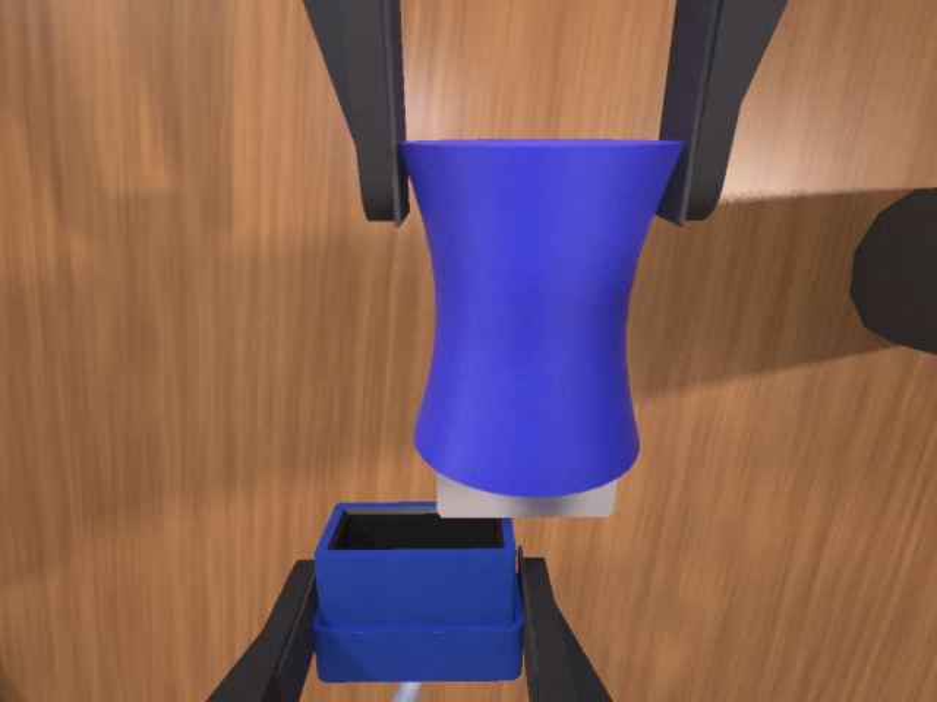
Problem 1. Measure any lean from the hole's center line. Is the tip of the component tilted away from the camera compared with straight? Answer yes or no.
yes

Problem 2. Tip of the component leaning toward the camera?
No

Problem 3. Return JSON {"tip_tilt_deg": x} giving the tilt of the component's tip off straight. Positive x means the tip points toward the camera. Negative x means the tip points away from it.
{"tip_tilt_deg": -9}

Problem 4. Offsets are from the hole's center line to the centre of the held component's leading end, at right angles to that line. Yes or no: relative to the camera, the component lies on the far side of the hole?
No

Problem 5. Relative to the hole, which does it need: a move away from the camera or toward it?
away

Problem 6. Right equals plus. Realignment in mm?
-19.8 mm
